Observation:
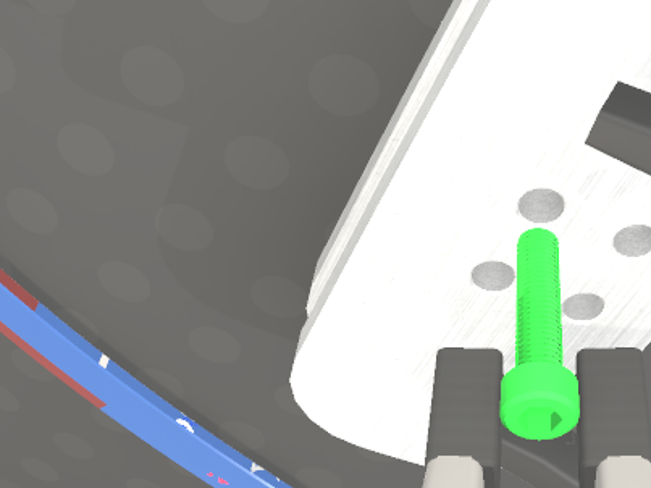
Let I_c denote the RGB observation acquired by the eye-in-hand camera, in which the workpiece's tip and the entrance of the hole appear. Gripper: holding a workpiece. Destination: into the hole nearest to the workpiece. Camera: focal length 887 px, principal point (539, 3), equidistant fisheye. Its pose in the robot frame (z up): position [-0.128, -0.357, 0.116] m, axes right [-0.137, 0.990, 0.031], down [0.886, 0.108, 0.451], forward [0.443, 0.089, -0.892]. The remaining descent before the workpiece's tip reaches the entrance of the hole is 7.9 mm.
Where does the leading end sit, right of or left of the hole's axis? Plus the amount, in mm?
Left, 0.8 mm

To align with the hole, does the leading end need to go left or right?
Right

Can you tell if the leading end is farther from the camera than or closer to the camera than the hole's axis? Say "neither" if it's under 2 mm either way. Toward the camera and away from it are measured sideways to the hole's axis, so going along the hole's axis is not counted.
neither

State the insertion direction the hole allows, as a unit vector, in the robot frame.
[0.00, 0.00, -1.00]

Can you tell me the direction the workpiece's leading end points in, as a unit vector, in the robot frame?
[0.03, 0.03, -1.00]

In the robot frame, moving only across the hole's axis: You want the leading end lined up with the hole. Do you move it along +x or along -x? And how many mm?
0.0 mm

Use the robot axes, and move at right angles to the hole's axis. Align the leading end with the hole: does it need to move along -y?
No

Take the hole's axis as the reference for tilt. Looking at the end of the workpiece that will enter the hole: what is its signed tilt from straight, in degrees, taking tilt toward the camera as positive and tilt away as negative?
-2°

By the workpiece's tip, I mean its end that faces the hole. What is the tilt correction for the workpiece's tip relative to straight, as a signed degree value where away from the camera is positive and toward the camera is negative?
-2°
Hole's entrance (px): (541, 208)
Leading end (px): (537, 242)
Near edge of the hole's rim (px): (540, 190)
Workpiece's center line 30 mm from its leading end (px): (539, 403)
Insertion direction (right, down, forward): [-0.03, -0.45, 0.89]
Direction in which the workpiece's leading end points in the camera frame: [-0.01, -0.42, 0.91]
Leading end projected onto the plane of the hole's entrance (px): (536, 207)
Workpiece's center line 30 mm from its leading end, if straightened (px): (545, 408)
